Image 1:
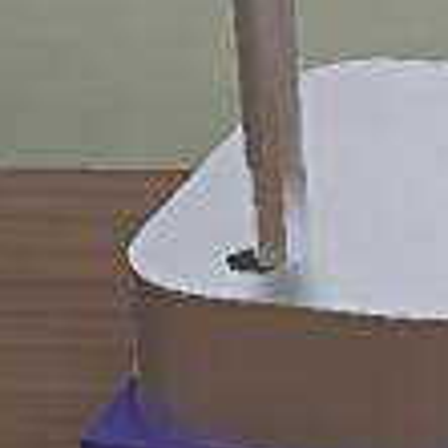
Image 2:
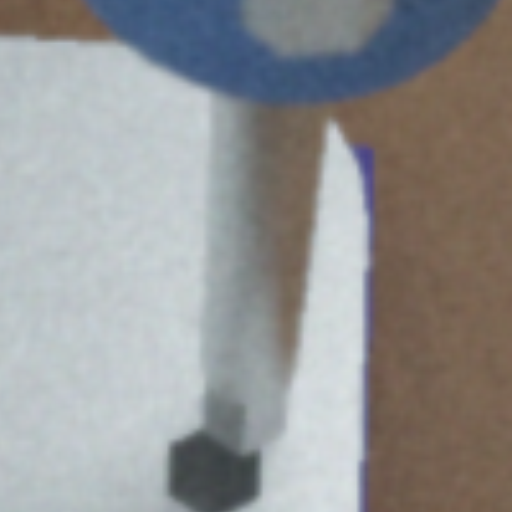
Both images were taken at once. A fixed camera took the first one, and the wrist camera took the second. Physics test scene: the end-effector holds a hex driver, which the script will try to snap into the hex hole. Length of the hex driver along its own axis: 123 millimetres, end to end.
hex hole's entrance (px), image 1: [257, 260]
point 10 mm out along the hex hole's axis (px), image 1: [251, 165]
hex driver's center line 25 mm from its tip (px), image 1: [264, 12]
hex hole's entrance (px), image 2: [213, 471]
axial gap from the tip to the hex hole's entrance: 1 mm
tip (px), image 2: [244, 413]
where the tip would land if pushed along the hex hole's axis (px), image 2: [243, 420]
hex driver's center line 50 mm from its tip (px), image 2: [274, 60]

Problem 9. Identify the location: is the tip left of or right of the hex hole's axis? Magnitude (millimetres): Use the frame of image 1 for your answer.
right, 3 mm
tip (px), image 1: [283, 258]

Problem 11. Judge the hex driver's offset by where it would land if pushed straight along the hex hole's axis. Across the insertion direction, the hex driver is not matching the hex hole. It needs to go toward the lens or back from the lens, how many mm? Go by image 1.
Back from the lens, 3 mm.
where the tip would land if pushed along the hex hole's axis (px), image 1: [284, 270]

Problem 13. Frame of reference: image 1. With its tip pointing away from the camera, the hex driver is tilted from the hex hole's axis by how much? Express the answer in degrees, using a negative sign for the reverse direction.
-2

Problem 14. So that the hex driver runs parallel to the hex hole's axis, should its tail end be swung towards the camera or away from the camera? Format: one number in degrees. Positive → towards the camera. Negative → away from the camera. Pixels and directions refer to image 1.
2

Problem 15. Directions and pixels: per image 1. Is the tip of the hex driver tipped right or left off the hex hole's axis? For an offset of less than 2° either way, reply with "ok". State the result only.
ok

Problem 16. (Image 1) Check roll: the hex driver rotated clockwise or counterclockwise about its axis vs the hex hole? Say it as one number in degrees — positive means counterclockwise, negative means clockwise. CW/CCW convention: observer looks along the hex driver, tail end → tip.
-1
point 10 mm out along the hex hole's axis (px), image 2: [221, 412]
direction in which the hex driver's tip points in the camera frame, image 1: [0.10, 0.94, 0.33]

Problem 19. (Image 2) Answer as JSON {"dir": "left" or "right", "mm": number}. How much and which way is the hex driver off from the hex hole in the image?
{"dir": "right", "mm": 1}

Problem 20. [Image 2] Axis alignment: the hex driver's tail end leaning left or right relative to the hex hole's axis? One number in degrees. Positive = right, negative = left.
-1

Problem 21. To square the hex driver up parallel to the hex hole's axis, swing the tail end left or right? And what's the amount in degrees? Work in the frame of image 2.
right, 1°
